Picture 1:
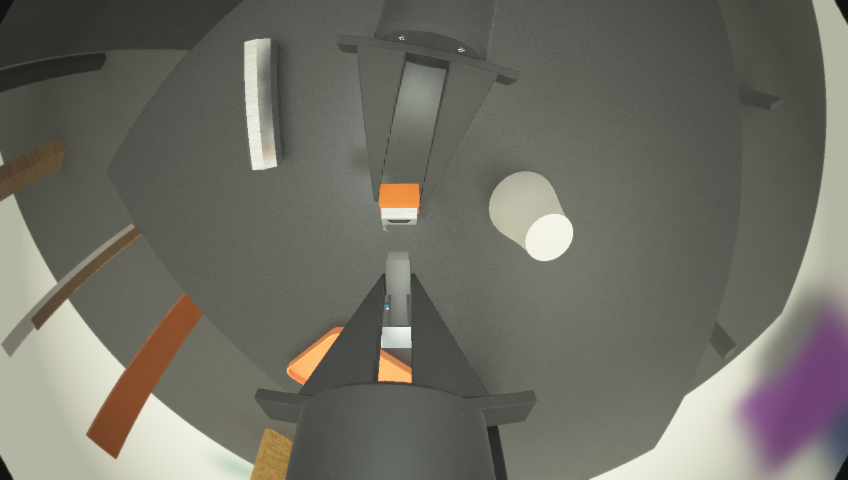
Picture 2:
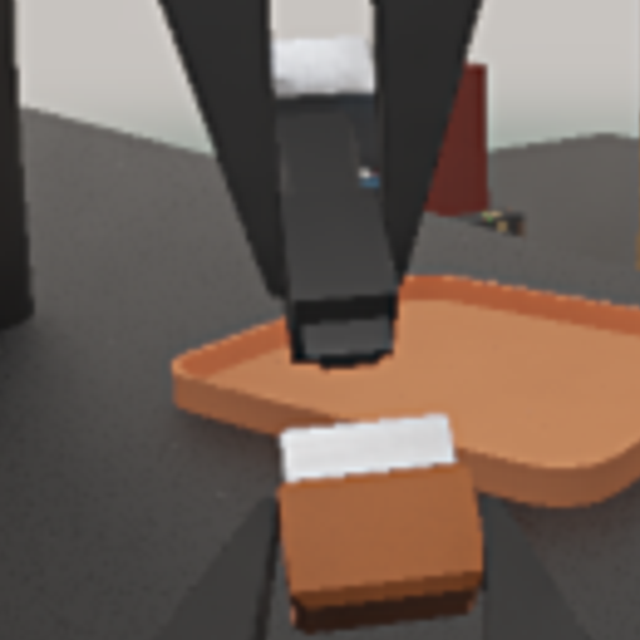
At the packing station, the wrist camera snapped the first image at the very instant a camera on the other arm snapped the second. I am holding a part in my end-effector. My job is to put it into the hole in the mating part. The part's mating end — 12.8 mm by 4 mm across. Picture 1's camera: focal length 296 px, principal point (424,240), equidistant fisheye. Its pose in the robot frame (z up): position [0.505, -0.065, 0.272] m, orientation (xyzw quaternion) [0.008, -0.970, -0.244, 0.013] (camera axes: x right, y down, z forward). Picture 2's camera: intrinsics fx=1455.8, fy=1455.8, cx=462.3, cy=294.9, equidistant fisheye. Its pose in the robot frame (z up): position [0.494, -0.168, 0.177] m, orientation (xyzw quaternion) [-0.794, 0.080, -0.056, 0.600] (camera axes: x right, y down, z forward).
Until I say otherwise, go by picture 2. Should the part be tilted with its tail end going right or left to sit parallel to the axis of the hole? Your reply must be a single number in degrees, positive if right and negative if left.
1
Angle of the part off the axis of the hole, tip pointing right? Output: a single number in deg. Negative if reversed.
1
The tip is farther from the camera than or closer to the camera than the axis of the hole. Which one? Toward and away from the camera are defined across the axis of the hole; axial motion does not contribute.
Farther
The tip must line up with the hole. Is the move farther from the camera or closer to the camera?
Closer
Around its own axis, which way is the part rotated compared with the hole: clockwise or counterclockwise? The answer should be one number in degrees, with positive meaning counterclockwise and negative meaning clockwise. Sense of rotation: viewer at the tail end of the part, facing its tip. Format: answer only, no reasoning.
2
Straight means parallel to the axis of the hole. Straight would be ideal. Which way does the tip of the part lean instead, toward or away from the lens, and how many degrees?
Toward the lens, 9°
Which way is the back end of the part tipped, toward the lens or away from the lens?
Away from the lens
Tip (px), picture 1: (398,251)
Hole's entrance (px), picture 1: (399,221)
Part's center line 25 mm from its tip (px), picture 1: (398,291)
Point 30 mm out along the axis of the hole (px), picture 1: (399,269)
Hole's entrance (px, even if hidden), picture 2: (363,442)
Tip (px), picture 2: (350,360)
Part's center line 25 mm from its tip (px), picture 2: (327,232)
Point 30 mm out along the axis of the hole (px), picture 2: (334,252)
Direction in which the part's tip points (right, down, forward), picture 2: [0.19, 0.77, -0.61]
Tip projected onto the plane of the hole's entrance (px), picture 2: (366,467)
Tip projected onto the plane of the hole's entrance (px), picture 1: (398,226)
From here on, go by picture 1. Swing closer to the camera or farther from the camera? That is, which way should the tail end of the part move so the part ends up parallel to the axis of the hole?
Closer
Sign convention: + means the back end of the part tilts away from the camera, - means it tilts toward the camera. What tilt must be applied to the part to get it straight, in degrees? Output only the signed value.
-9
